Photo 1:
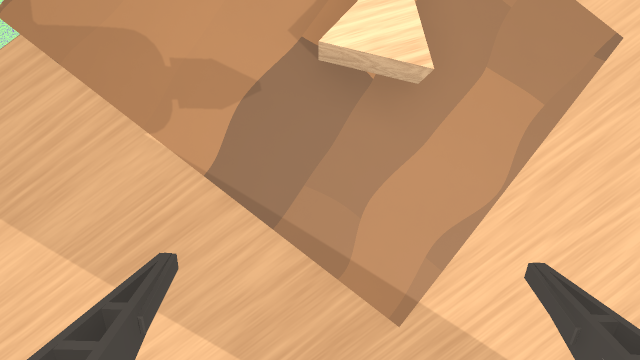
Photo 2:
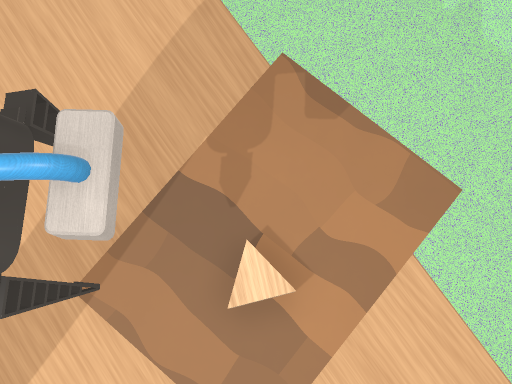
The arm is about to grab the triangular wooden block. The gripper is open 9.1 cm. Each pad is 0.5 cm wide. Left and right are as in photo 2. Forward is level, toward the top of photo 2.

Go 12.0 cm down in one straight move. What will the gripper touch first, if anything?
Nothing
